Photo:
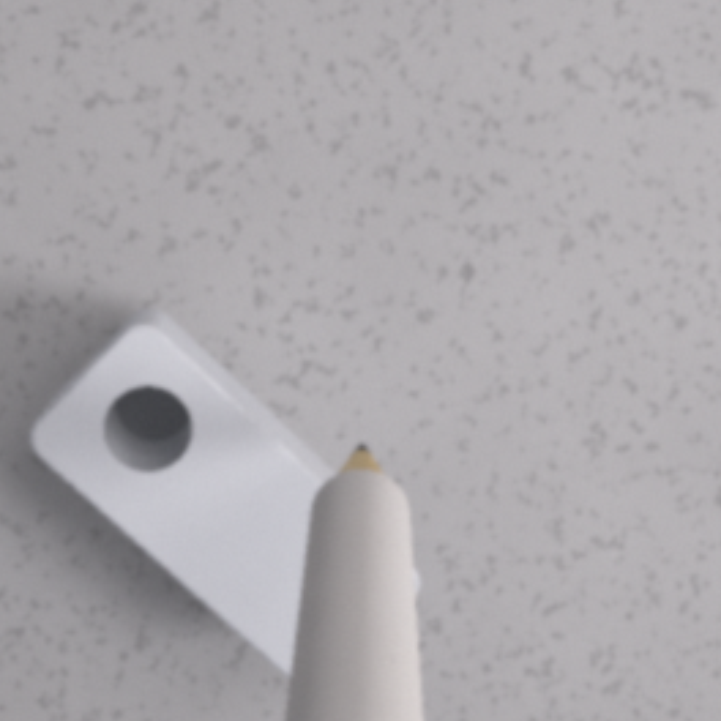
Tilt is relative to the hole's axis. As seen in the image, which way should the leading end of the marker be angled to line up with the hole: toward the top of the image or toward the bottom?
bottom

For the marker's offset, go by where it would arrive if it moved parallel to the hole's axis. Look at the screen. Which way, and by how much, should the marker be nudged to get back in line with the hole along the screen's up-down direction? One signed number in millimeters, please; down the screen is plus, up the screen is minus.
-3 mm

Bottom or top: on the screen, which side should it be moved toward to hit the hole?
top

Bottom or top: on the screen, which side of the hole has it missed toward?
bottom

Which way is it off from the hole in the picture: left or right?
Right

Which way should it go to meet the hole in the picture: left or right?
Left

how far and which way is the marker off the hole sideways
39 mm right

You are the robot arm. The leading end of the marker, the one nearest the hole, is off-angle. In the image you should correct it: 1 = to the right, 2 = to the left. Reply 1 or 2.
2

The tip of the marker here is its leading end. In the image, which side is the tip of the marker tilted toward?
Right

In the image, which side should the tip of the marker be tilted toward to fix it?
Left
